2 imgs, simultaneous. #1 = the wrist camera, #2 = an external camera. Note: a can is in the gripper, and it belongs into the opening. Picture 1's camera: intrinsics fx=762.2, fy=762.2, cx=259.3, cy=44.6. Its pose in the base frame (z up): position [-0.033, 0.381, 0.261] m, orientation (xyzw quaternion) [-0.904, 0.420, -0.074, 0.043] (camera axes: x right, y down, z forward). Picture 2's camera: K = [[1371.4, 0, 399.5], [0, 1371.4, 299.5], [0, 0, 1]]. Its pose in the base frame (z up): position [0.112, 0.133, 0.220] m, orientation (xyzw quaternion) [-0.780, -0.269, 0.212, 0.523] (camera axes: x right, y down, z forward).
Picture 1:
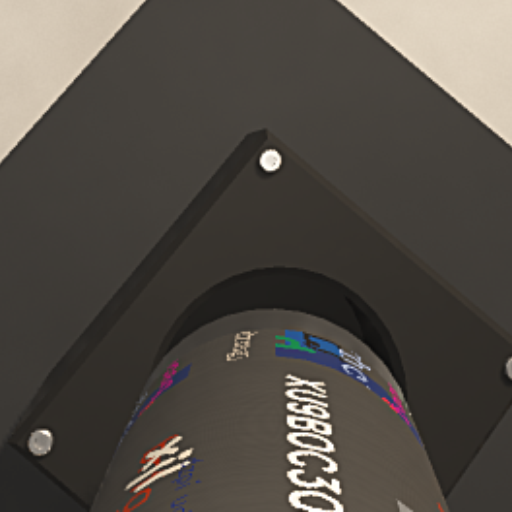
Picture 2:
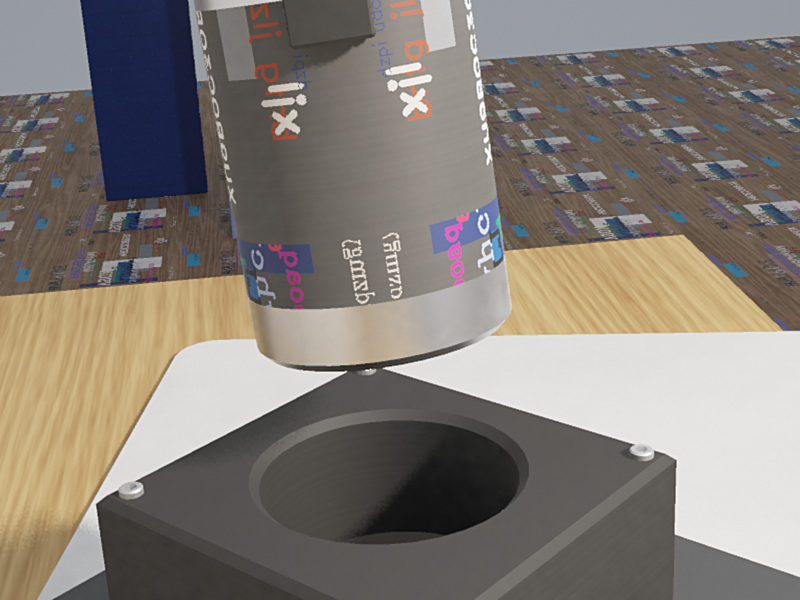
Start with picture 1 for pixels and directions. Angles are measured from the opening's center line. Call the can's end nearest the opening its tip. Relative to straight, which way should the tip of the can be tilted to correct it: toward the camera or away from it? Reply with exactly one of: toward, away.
away

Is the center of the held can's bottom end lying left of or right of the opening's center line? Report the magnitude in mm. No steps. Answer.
4 mm left

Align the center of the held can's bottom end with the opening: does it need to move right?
yes

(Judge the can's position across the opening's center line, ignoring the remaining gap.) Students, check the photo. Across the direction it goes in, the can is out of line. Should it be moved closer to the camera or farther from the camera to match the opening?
Farther

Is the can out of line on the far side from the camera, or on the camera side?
On the camera side, 2 mm.

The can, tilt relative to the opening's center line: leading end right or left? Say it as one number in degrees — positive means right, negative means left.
8.6
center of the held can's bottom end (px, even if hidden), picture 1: [271, 450]
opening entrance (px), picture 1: [278, 402]
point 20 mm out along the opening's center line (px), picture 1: [290, 434]
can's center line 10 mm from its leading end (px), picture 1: [271, 478]
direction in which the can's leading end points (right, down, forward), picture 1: [0.02, 0.04, 1.00]
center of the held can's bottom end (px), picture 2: [385, 333]
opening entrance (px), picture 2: [388, 470]
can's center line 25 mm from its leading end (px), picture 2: [367, 217]
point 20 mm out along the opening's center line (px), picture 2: [383, 385]
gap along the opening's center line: 30 mm
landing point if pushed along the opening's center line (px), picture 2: [392, 459]
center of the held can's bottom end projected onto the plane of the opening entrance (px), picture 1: [256, 399]
